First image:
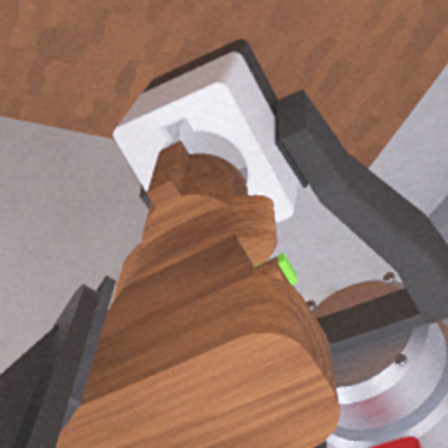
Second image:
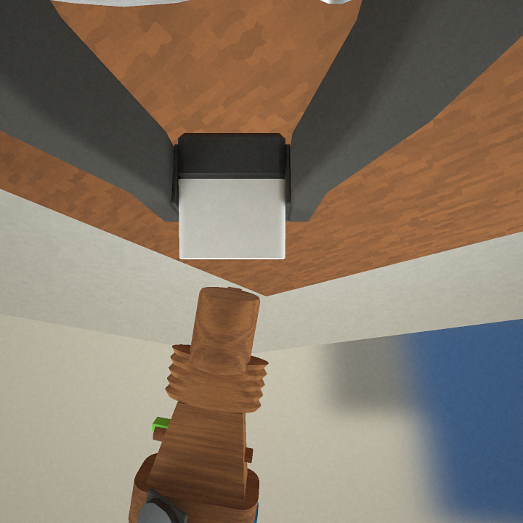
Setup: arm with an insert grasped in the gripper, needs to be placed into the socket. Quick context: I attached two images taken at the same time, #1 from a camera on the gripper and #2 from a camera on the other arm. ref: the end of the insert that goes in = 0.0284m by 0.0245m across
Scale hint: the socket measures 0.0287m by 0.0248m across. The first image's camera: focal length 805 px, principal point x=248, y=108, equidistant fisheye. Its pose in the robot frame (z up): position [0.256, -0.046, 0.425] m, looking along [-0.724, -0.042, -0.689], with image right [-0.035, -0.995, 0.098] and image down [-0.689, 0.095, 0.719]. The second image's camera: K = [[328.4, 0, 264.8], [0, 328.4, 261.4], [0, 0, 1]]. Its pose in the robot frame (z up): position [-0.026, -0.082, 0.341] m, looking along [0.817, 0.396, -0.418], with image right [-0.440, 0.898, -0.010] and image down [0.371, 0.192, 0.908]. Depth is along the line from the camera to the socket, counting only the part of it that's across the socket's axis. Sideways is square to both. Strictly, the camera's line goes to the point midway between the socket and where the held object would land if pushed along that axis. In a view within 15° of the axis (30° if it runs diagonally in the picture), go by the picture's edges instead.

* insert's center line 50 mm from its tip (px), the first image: x=189, y=292
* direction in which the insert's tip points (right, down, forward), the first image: [-0.01, -0.29, 0.96]
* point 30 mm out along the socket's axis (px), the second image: x=237, y=331
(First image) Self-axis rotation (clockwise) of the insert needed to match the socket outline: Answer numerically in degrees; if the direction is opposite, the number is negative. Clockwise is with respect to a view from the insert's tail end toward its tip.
1
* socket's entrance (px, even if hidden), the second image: x=237, y=256
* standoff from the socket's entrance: 14.6 mm
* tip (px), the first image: x=201, y=196
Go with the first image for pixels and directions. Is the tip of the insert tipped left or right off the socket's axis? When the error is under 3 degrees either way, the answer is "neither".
left
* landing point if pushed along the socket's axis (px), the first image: x=211, y=171
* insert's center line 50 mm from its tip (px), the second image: x=210, y=412
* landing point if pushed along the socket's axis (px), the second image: x=230, y=256
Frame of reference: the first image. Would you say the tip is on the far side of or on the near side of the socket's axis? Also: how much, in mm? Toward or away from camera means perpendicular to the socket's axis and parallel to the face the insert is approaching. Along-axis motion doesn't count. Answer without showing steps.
near side, 1.9 mm
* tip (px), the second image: x=230, y=293
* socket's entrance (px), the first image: x=203, y=173
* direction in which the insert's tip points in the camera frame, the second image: [0.17, -0.98, -0.07]
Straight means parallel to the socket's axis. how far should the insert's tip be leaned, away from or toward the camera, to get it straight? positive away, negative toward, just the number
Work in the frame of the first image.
-8°
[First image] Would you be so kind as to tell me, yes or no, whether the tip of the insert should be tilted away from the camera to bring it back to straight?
No
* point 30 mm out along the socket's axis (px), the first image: x=179, y=228
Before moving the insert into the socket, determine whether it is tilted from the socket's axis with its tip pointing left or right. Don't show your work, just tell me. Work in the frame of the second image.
right
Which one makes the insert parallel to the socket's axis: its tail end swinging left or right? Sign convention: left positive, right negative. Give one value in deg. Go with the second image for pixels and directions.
-10
